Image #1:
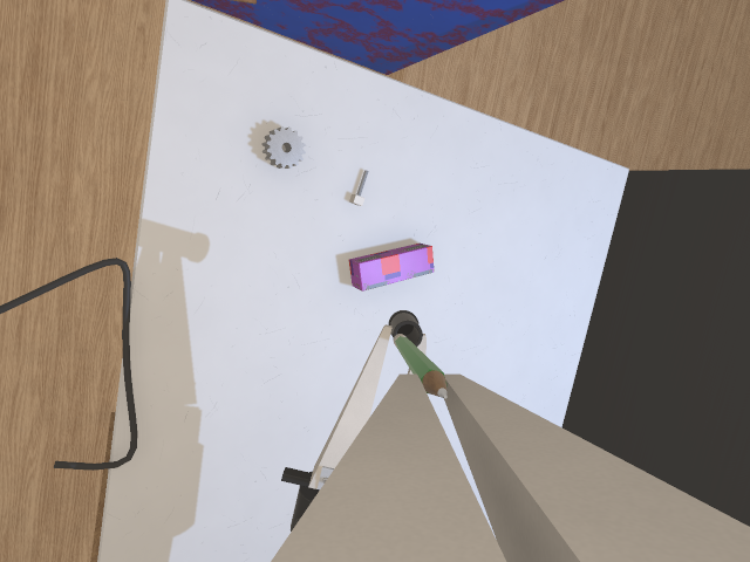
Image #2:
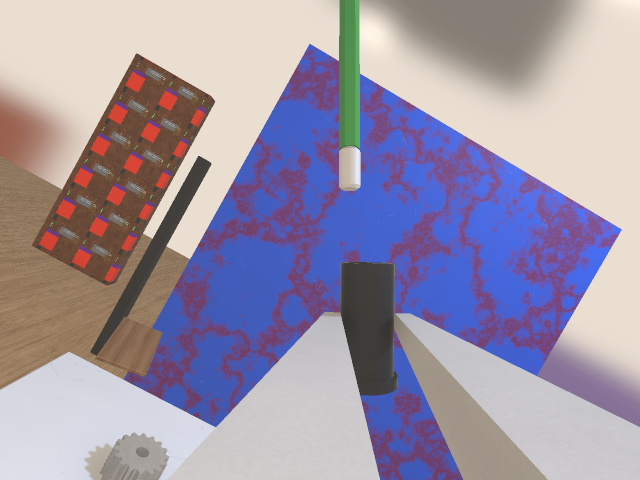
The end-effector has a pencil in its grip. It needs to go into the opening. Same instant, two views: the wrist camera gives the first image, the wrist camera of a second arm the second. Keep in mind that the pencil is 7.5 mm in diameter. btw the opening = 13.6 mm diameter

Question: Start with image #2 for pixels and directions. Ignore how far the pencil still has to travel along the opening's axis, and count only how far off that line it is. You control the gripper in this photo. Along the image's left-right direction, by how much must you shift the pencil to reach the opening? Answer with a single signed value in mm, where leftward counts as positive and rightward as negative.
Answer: -6.6 mm

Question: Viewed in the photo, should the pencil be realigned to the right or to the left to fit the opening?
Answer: Right

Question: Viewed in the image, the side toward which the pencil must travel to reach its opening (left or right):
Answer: Right

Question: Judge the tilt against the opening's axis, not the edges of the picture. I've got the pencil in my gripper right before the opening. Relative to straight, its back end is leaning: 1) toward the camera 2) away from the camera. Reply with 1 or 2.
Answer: 2

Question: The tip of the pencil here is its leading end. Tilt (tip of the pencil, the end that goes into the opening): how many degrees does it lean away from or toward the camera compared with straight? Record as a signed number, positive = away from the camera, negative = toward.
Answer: -5.6°

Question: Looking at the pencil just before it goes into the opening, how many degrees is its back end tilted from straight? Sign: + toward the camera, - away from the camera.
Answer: -5.6°
